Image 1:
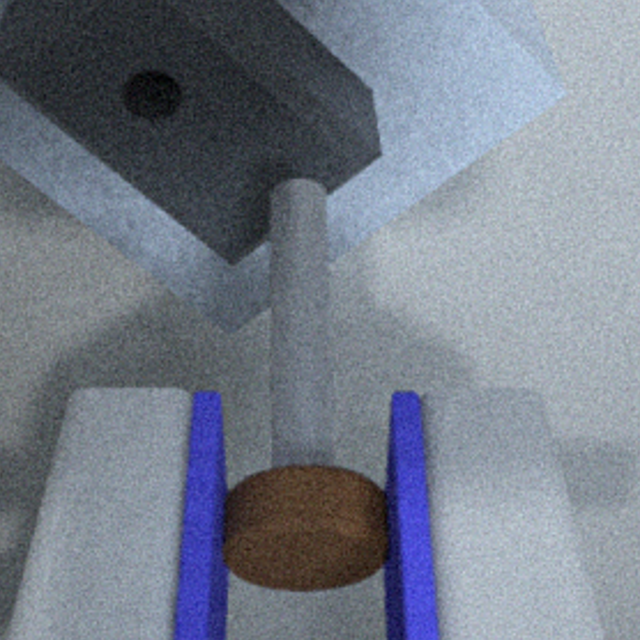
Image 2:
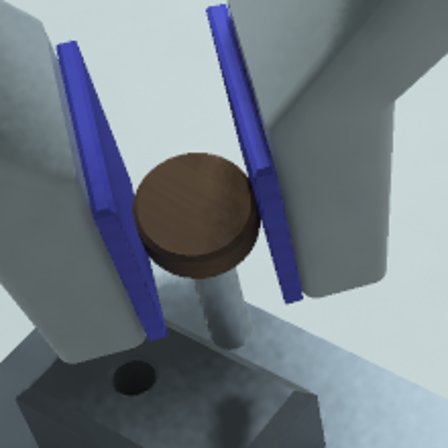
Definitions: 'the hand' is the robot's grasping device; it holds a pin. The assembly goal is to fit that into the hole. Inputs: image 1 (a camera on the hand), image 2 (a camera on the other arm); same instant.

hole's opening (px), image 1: (151, 98)
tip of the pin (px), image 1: (298, 195)
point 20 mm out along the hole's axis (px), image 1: (132, 258)
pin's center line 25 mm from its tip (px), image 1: (305, 507)
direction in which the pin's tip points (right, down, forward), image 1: [-0.02, -0.70, 0.71]
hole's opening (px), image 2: (133, 375)
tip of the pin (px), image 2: (230, 330)
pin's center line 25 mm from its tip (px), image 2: (199, 223)
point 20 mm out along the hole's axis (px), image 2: (90, 259)
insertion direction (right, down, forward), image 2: [0.04, 0.57, 0.82]
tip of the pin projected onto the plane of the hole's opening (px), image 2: (242, 376)
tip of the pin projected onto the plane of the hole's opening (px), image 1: (295, 134)
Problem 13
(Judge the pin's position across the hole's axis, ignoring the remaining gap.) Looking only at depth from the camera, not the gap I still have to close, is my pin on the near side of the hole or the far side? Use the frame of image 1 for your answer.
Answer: It's on the far side.
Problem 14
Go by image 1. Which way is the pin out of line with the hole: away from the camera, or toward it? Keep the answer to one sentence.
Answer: It is out of line away from the camera.
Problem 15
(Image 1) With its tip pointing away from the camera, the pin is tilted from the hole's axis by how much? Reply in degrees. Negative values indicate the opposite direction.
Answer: -16
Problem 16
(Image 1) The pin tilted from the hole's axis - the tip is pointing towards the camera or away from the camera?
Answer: towards
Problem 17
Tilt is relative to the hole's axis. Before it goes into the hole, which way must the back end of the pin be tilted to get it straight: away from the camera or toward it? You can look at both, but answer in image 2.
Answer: The back end must be tilted 16° away from the camera.
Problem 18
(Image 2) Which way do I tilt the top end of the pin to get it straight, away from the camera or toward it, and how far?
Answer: Away from the camera, 16 degrees
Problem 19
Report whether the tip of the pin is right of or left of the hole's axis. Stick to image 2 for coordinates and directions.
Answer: right
